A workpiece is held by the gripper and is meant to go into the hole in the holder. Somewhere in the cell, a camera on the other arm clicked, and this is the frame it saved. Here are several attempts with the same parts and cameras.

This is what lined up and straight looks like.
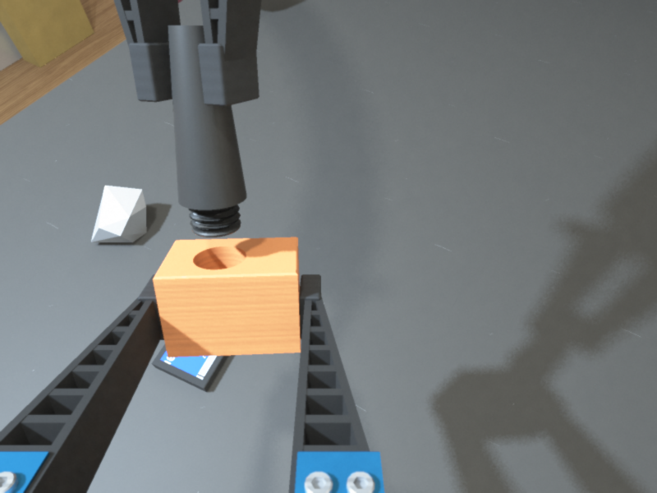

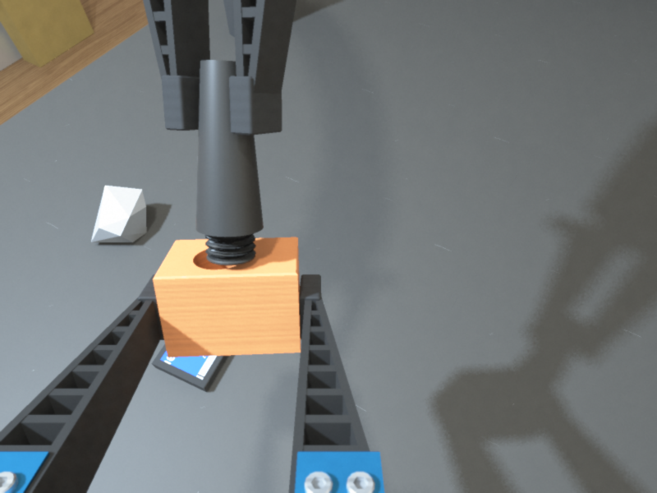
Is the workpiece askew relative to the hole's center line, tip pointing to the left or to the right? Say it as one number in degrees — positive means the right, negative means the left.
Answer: -4
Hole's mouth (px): [220, 257]
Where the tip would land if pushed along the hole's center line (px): [231, 262]

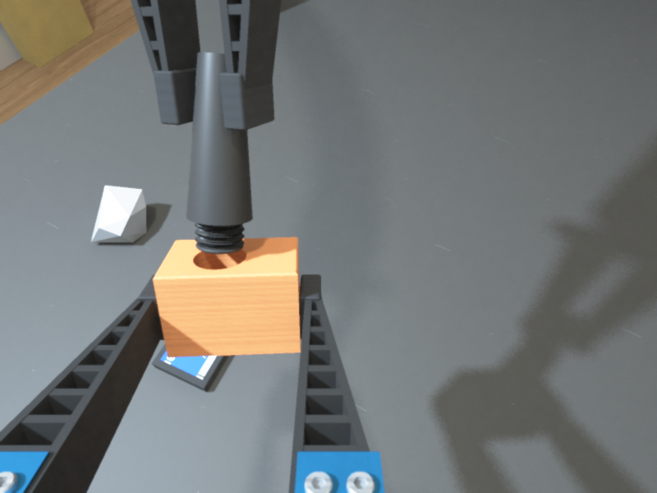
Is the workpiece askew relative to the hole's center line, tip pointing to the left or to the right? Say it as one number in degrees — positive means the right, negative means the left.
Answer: -6
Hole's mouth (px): [220, 257]
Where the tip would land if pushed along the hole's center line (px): [221, 256]
